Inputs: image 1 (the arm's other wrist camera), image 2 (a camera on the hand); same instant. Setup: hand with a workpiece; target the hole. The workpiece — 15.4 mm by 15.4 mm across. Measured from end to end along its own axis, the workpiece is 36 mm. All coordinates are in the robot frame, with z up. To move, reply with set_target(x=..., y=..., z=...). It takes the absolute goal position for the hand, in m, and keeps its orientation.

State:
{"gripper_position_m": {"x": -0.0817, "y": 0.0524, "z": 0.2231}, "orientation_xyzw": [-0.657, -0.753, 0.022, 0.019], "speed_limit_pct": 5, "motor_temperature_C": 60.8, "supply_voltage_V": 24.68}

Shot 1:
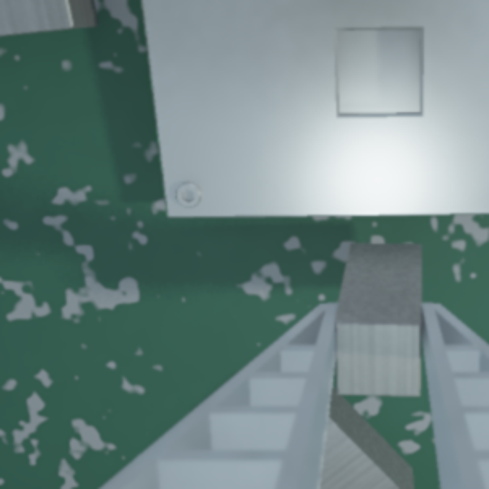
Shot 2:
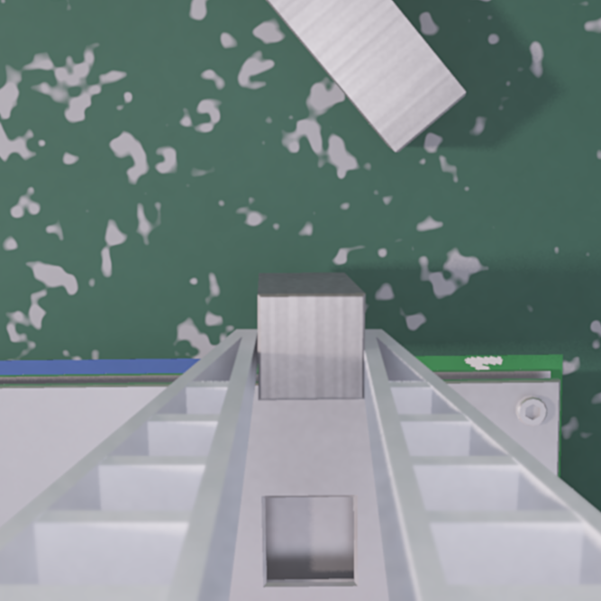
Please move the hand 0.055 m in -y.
set_target(x=-0.0817, y=-0.0026, z=0.2231)
